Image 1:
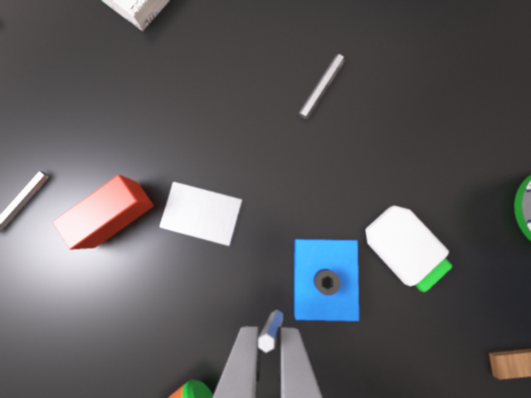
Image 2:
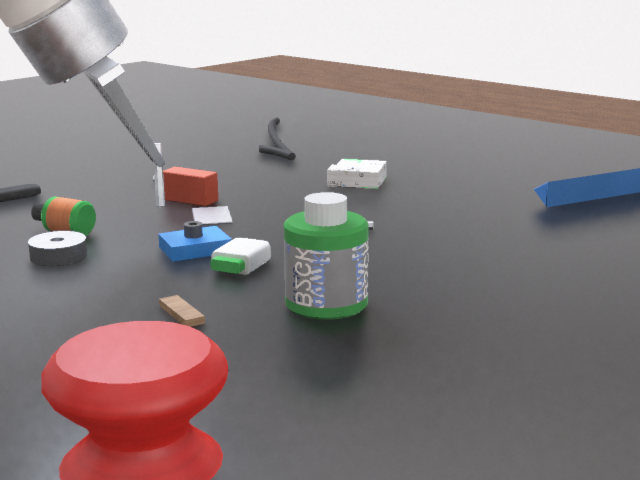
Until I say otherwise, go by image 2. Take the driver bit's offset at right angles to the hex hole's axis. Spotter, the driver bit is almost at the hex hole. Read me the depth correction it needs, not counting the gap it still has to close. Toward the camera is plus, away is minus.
+19.0 mm

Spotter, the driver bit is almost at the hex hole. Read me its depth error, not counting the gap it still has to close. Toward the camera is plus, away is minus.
-19.0 mm

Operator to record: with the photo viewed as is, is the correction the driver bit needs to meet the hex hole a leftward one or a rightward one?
Rightward

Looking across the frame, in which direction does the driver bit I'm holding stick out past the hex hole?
To the left.

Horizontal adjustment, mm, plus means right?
19.5 mm

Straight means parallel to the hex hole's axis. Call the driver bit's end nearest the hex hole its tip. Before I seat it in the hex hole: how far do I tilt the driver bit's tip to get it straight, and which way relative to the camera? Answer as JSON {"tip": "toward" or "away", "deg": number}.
{"tip": "away", "deg": 6}

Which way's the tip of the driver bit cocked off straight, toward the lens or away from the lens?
Toward
